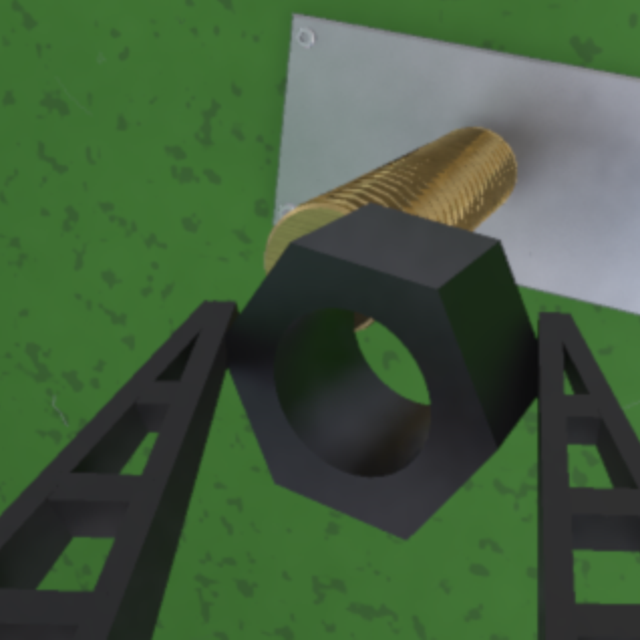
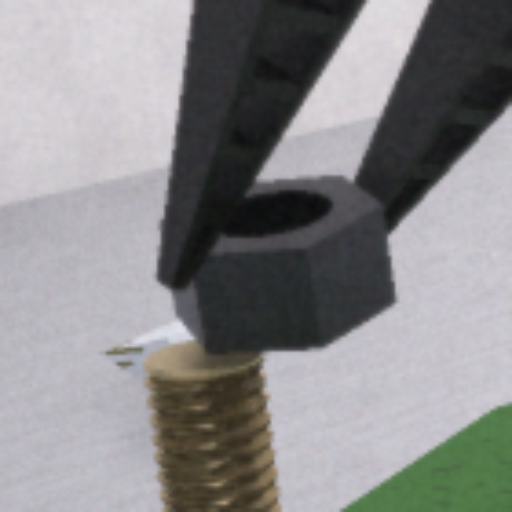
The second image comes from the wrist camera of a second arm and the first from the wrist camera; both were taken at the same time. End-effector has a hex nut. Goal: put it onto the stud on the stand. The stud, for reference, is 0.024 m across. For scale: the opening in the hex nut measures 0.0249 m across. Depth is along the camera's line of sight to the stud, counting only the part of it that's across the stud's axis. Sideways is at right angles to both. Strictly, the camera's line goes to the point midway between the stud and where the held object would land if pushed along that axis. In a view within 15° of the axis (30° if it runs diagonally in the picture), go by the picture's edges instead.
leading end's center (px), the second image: (284, 310)
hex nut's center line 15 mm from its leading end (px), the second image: (272, 239)
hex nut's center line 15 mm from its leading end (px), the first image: (370, 376)

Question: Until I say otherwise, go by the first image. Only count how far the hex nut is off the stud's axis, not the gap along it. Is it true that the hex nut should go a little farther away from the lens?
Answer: Yes

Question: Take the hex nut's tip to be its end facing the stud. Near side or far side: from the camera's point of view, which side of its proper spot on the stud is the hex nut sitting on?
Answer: Near side
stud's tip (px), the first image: (324, 271)
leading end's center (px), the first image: (421, 332)
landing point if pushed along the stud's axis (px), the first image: (429, 323)
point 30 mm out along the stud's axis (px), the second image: (182, 201)
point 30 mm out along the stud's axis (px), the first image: (218, 343)
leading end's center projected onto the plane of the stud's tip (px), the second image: (286, 329)
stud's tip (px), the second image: (202, 354)

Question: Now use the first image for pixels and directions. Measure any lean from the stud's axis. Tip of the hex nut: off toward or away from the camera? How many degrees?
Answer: Toward, 8°

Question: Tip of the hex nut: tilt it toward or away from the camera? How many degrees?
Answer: Away, 8°
